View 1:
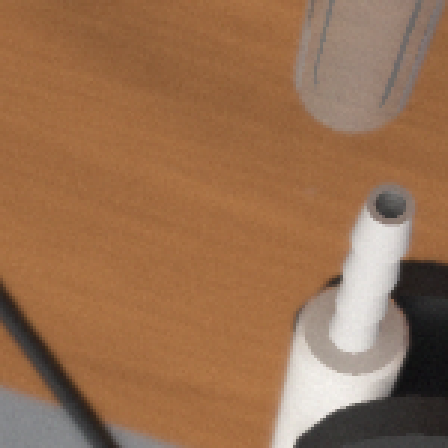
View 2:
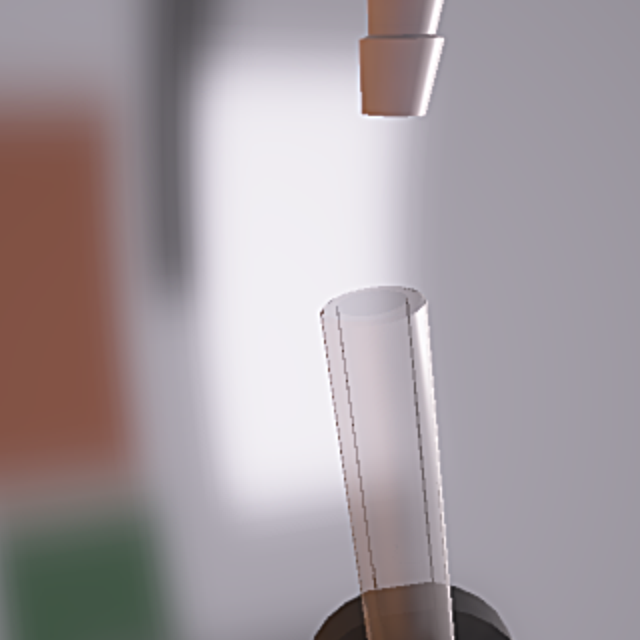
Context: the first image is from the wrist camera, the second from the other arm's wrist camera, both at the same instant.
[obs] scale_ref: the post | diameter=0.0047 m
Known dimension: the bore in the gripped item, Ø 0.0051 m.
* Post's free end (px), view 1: x=390, y=204
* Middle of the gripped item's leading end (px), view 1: x=353, y=76
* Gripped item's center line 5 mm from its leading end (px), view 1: x=368, y=25
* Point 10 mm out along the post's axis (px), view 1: x=421, y=103
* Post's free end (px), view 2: x=393, y=114
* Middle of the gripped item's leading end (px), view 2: x=371, y=302
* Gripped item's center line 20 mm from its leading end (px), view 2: x=396, y=524
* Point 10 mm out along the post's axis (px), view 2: x=375, y=278
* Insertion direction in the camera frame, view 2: [-0.01, -0.90, -0.43]
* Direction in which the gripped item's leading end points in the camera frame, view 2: [-0.22, -0.88, -0.42]
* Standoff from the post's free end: 13 mm
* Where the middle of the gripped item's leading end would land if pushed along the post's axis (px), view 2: x=392, y=107
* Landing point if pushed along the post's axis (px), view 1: x=323, y=216
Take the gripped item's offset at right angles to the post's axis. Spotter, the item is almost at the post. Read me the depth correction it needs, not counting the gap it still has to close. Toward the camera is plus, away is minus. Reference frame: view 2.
+5 mm
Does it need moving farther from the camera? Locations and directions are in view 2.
No.
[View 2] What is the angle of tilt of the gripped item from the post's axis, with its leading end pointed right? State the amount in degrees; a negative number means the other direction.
-11.4
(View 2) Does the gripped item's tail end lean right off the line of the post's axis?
Yes
